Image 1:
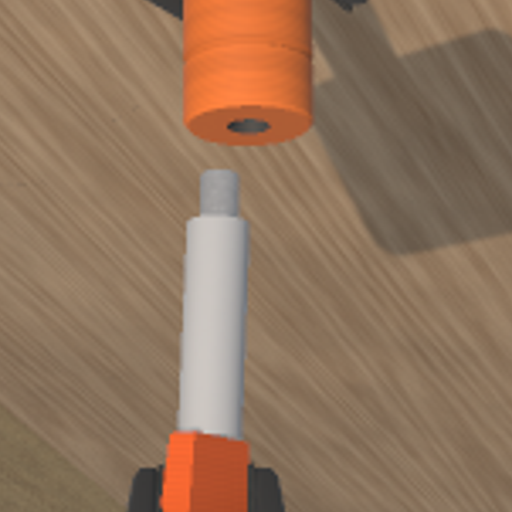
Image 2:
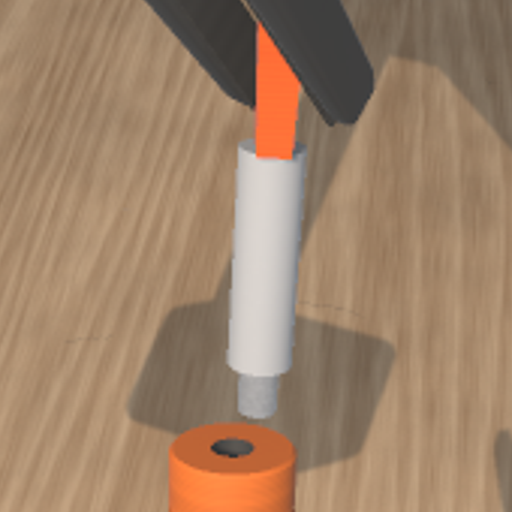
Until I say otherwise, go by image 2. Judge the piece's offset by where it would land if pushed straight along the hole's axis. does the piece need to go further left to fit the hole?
yes

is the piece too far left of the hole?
no

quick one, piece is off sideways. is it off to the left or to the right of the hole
to the right

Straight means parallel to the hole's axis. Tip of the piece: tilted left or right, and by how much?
Left by 2°

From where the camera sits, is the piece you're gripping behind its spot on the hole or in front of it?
In front

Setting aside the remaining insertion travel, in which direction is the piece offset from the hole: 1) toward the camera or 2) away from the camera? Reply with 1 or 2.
1

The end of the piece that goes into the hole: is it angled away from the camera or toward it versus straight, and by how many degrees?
Away from the camera, 2°
